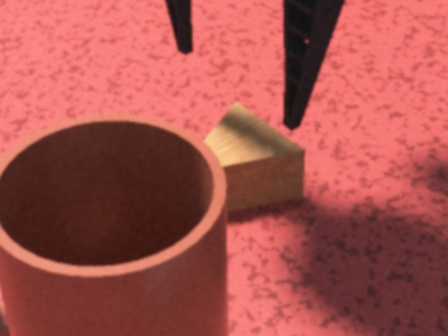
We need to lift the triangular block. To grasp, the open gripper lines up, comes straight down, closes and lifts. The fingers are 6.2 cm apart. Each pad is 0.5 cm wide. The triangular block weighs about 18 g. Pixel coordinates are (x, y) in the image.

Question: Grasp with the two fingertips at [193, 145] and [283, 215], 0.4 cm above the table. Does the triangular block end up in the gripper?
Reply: Yes.
